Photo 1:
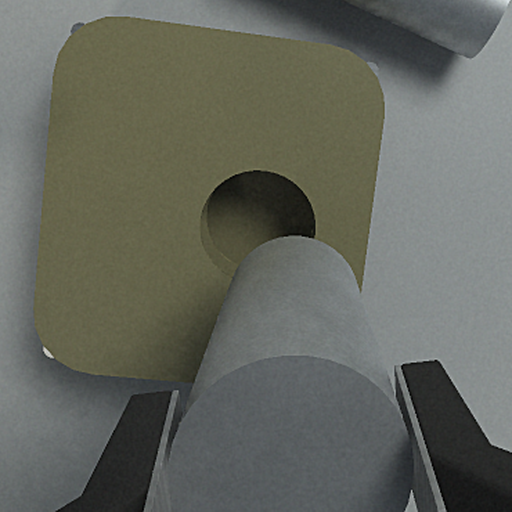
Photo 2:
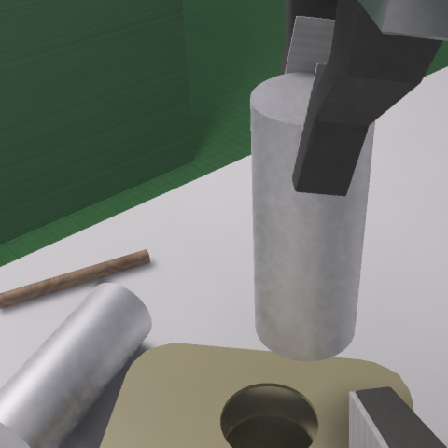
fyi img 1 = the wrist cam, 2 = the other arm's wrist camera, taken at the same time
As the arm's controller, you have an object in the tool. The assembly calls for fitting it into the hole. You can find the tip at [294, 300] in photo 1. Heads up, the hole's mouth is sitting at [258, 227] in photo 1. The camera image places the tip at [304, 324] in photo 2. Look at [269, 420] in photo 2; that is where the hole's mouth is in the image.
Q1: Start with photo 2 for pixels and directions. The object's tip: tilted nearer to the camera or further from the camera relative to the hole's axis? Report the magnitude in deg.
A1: 1° further

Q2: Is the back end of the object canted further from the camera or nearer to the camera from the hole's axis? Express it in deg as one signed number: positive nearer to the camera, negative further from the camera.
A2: 1

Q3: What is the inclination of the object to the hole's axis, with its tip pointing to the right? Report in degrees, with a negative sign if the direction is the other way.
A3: 0

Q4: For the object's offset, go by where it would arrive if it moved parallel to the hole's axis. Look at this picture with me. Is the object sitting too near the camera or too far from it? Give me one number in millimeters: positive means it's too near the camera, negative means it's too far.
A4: -10.0 mm
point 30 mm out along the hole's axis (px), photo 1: [252, 251]
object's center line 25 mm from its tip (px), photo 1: [293, 336]
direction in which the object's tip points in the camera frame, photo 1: [-0.08, -0.11, 0.99]
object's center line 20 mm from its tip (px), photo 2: [306, 274]
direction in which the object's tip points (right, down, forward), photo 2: [0.06, 0.81, 0.58]
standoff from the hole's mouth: 33.1 mm
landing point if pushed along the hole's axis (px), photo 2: [301, 397]
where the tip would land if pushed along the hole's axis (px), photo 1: [292, 266]
